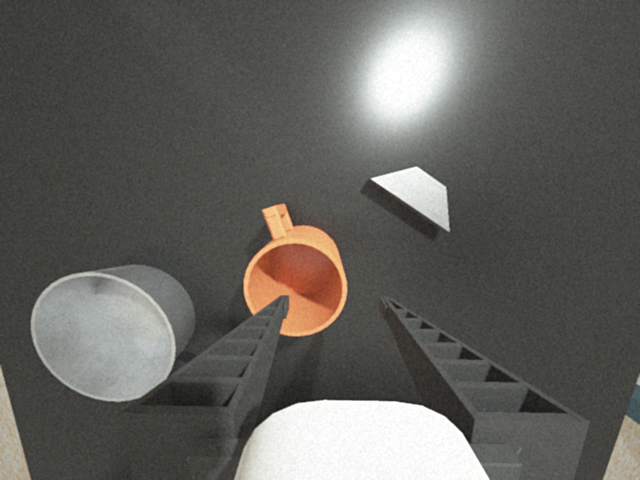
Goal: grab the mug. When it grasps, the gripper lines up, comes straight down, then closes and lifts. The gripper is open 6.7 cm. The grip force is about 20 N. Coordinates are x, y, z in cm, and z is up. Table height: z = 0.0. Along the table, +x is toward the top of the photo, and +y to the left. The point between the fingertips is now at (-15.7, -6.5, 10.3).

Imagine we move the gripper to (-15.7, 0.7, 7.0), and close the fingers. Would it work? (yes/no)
yes

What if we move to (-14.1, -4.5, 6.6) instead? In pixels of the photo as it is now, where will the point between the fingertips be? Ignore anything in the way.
(309, 266)

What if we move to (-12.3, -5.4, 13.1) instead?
(318, 271)

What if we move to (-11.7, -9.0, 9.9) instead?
(367, 248)

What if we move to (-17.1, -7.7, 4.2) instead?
(342, 287)
